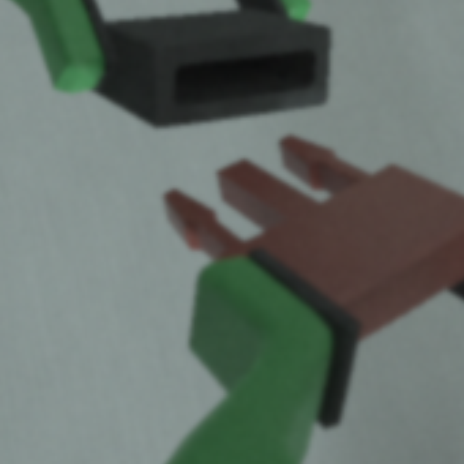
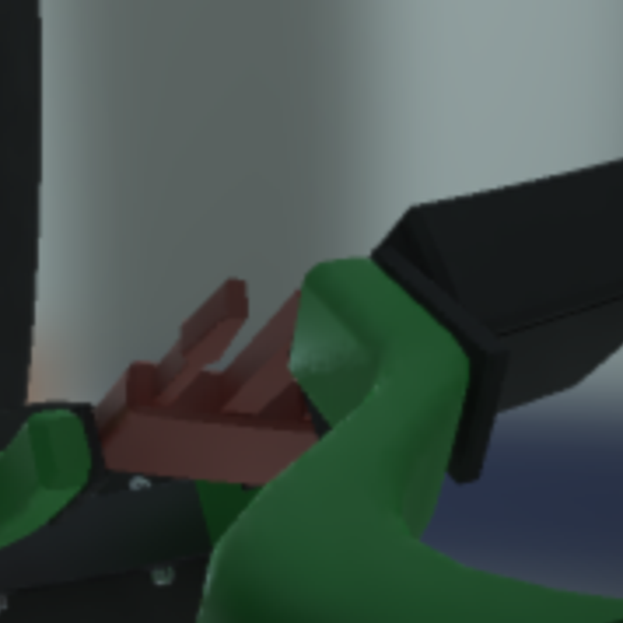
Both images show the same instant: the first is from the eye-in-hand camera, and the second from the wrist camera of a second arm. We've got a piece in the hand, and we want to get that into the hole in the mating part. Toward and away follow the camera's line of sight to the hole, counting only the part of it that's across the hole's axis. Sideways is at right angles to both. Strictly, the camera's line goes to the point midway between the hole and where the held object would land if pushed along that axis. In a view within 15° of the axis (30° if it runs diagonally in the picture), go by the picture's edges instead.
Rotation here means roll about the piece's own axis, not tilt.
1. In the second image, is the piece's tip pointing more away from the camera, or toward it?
Toward
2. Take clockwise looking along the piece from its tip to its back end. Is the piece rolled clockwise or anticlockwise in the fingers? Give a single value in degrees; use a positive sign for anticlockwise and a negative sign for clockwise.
-17
